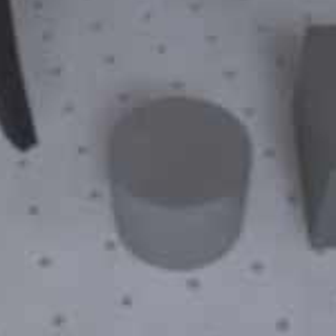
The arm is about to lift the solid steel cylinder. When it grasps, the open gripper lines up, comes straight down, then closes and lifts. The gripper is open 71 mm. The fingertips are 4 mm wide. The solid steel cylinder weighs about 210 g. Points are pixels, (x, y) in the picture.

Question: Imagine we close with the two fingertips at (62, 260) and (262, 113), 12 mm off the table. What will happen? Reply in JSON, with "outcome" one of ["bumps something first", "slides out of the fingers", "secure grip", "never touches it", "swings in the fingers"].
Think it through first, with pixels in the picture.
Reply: Way in: clear.
The fingers overlap it by 16 mm from their tips.
Width at the pads: 34 mm
Once gripped, the pads press on it about 5° from head-on.
Weight: about 210 g
Center of mass: (179, 184), 4 mm horizontally from the middle of where it's gripped
The pads can hold that.
Answer: {"outcome": "secure grip"}
